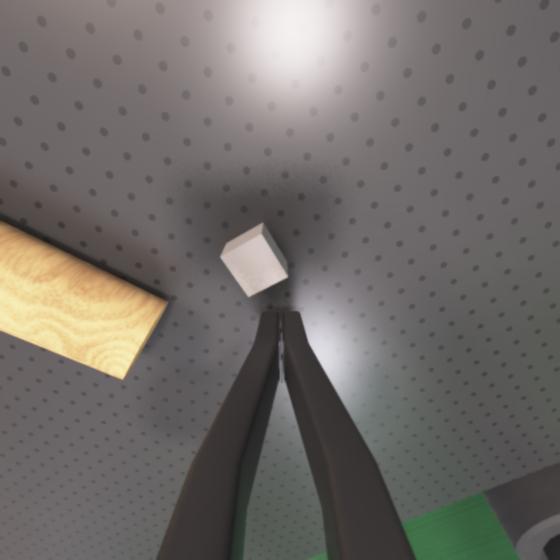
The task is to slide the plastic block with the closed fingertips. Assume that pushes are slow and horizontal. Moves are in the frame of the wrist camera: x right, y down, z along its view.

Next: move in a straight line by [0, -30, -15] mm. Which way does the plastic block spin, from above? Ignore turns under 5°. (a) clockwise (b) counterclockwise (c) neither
b

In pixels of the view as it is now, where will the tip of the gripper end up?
[281, 269]

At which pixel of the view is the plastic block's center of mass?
[255, 259]

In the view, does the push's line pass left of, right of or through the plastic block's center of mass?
Right of it
